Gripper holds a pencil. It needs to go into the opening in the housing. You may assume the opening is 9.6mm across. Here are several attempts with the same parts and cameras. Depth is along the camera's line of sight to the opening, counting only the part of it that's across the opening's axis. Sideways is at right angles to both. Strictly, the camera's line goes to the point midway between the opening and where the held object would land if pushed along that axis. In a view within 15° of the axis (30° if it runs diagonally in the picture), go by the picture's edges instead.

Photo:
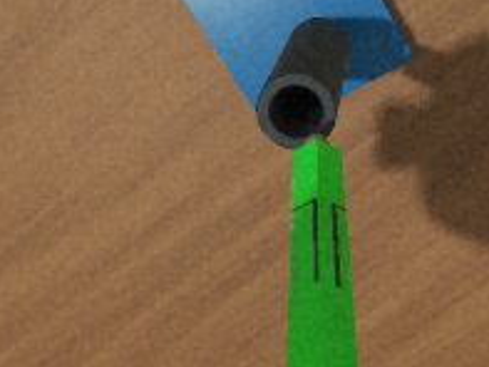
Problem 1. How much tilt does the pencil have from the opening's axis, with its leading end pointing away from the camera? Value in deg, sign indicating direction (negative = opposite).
-5
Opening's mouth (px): (296, 112)

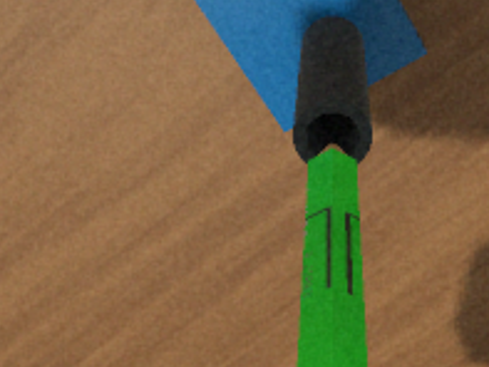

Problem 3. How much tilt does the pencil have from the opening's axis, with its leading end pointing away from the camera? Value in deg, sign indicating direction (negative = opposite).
0
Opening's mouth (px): (332, 137)

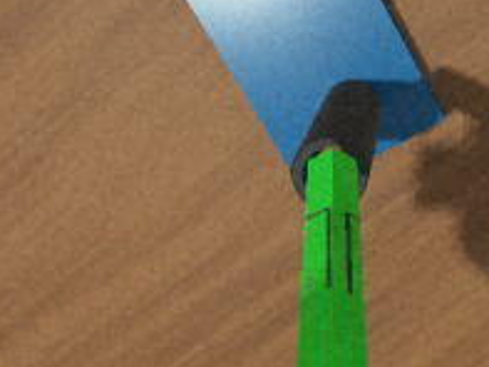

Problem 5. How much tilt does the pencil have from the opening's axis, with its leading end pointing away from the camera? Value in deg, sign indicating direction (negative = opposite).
-6
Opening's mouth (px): (329, 175)

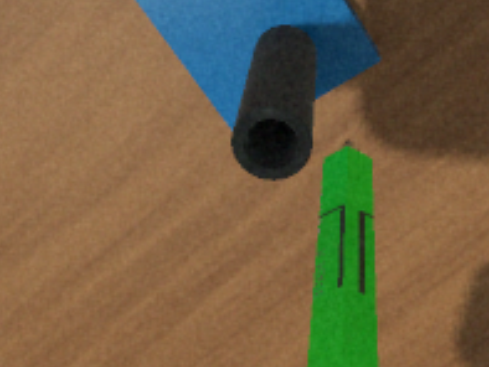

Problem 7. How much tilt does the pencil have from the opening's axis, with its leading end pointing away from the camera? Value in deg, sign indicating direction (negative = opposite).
-2
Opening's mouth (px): (271, 144)

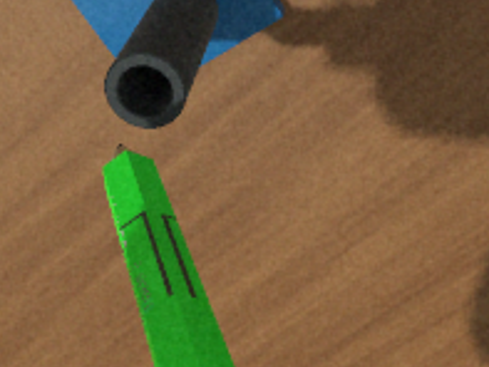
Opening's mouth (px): (144, 92)

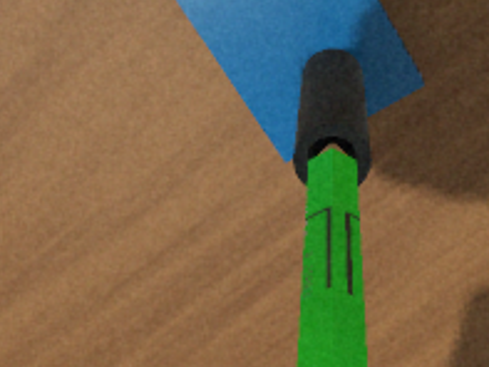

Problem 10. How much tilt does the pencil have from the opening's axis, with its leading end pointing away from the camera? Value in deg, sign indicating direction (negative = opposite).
-3
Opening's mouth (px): (332, 161)

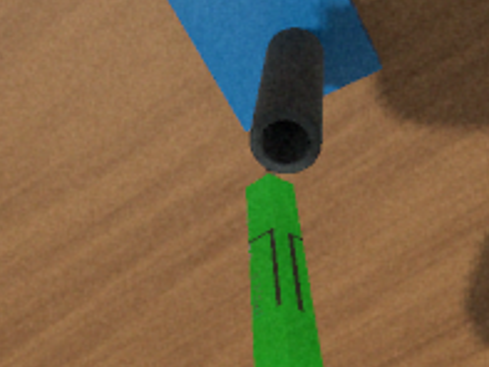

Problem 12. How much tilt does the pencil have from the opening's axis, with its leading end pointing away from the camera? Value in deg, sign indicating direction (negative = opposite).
4
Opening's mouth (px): (285, 142)

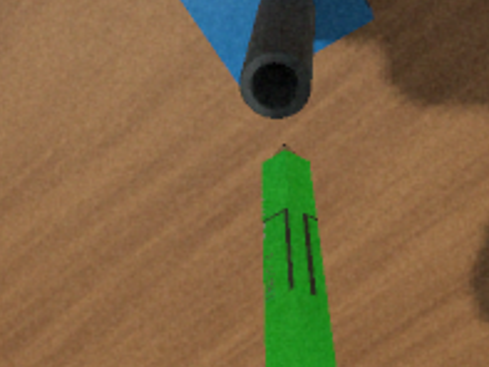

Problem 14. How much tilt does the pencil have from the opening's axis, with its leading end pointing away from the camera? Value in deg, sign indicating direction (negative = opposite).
1
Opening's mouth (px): (275, 86)
